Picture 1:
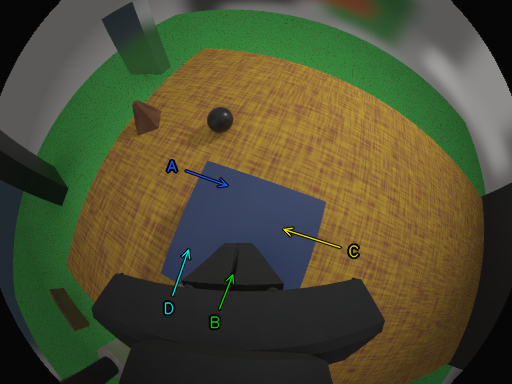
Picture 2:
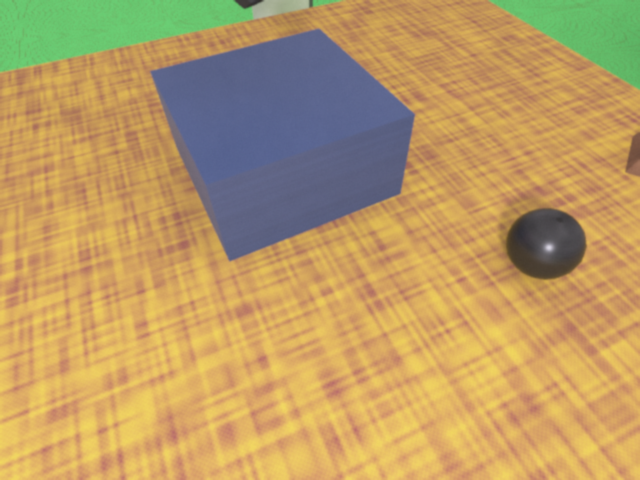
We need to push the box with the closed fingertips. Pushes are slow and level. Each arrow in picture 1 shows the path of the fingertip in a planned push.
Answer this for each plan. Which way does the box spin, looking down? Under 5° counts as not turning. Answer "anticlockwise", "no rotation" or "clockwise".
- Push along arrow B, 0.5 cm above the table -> no rotation
